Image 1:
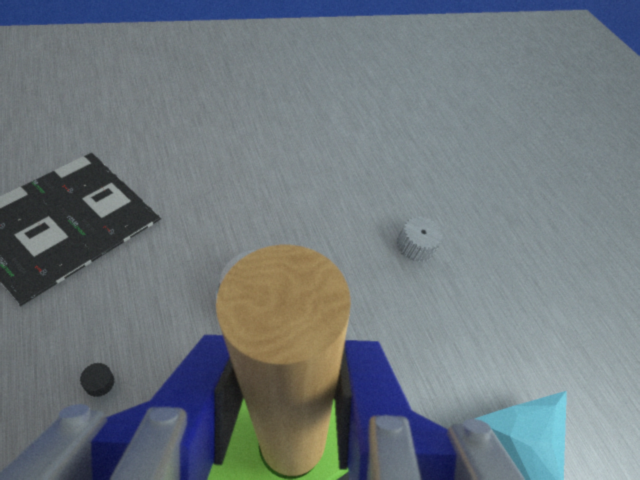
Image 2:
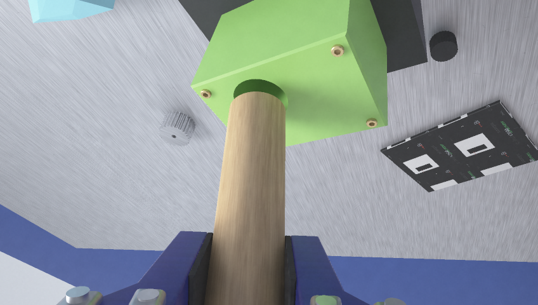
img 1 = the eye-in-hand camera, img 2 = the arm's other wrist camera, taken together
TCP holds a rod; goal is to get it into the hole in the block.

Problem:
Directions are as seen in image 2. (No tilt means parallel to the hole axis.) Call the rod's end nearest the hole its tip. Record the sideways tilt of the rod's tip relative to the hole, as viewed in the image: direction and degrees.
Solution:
Left, 8°
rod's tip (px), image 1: [293, 439]
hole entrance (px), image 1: [290, 443]
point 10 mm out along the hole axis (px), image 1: [294, 437]
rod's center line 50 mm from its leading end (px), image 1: [290, 399]
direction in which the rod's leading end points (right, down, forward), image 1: [-0.03, 0.58, 0.81]
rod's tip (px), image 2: [257, 112]
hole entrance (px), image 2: [260, 100]
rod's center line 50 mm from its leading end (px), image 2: [250, 216]
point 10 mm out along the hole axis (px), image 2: [256, 116]
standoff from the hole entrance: 7 mm
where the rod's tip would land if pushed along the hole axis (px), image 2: [260, 100]
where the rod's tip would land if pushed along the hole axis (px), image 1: [290, 443]
